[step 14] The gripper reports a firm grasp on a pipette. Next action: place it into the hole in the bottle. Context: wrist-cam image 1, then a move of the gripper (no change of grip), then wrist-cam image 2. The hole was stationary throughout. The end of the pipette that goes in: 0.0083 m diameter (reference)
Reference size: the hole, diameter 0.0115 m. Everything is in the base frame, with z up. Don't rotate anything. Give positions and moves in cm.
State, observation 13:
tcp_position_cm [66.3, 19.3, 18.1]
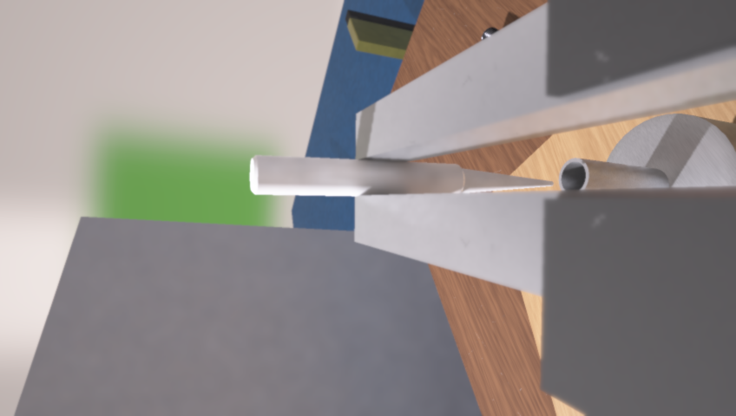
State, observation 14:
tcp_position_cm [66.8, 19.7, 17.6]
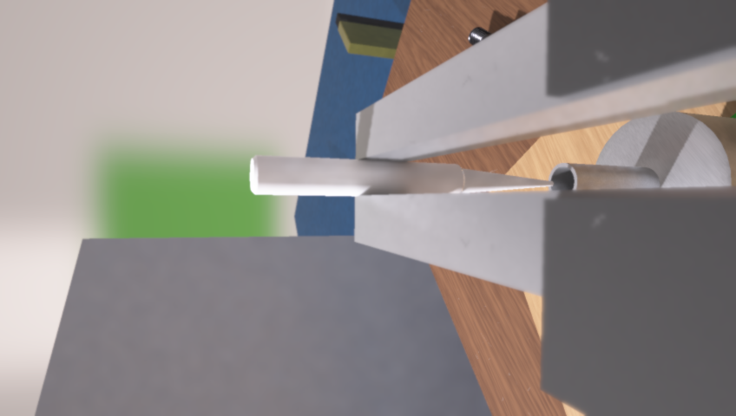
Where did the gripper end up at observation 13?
[66.3, 19.3, 18.1]
